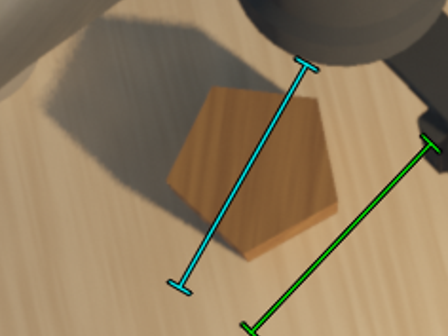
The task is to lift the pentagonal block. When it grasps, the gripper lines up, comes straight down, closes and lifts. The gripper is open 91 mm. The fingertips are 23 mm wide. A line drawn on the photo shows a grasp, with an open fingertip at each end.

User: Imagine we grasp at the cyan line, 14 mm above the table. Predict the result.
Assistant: It's held firmly, and lifts cleanly.
